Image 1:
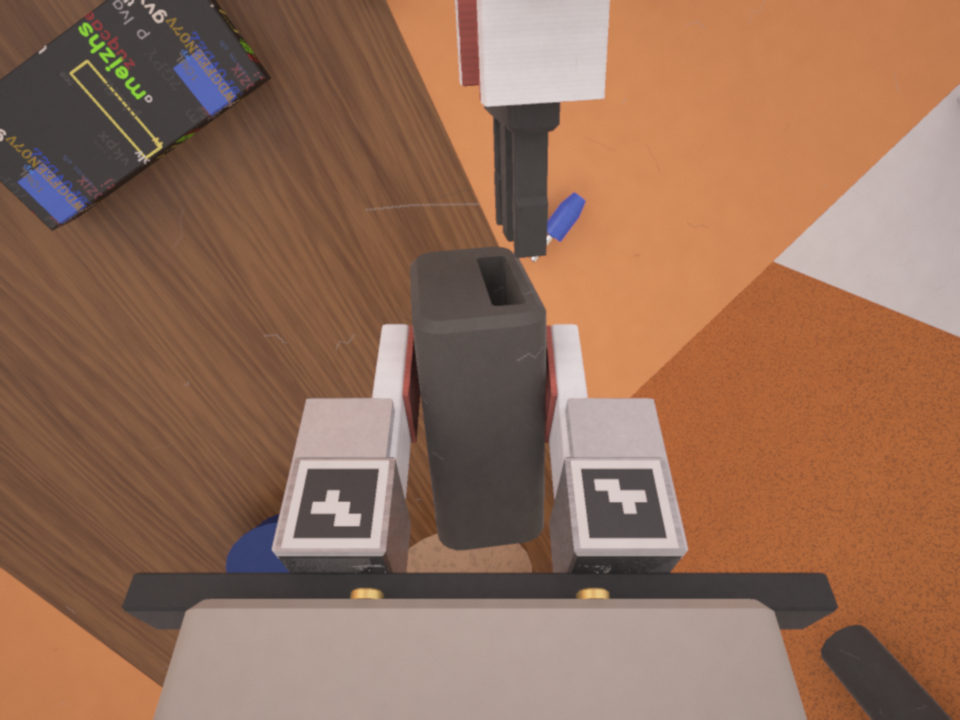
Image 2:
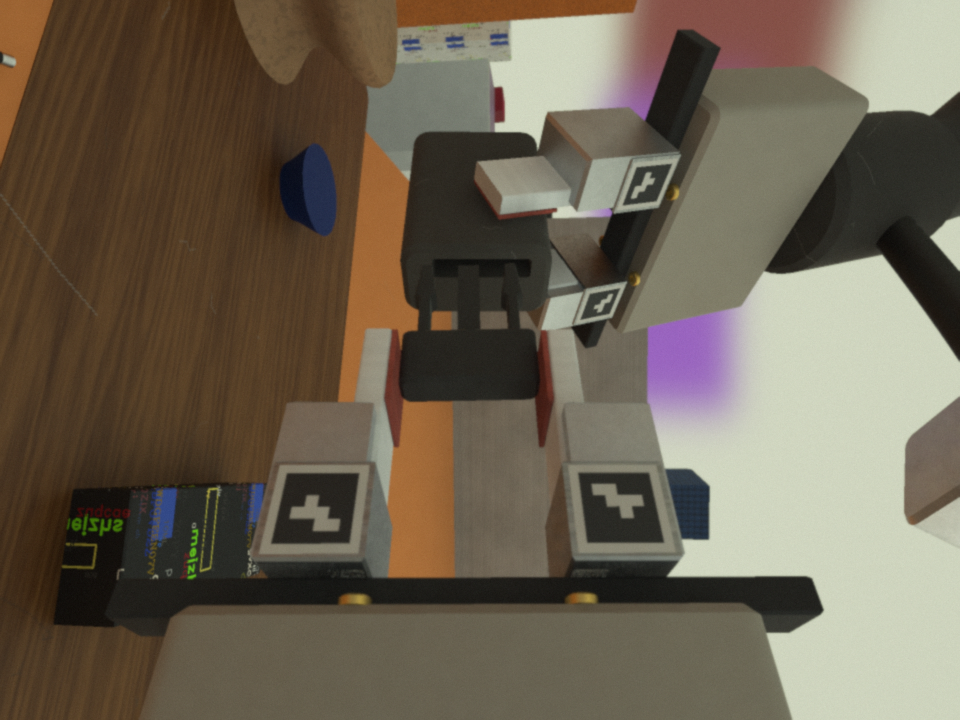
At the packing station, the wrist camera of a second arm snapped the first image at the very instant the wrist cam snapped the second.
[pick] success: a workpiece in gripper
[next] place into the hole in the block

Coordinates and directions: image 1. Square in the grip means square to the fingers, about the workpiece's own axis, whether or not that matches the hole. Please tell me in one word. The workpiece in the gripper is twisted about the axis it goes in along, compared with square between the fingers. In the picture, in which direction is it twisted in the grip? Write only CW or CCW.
CCW
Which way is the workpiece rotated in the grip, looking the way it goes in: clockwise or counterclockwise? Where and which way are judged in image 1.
counterclockwise
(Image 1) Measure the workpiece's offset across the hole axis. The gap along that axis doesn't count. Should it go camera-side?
Yes.
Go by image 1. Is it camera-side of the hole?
No.
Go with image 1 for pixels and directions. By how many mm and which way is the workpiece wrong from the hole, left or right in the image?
4.4 mm right
